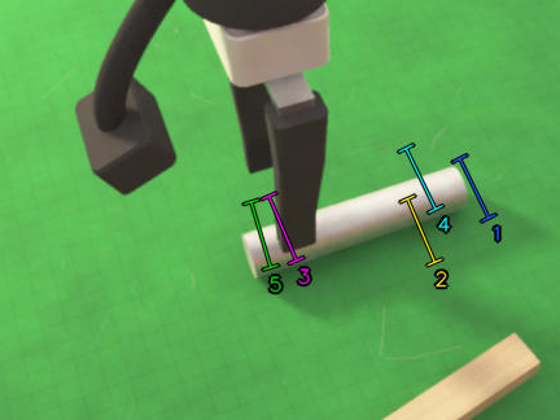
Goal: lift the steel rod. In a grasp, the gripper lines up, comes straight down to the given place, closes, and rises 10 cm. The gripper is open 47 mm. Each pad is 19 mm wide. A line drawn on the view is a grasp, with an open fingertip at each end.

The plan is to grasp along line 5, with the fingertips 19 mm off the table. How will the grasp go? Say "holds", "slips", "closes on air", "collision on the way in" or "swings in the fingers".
slips
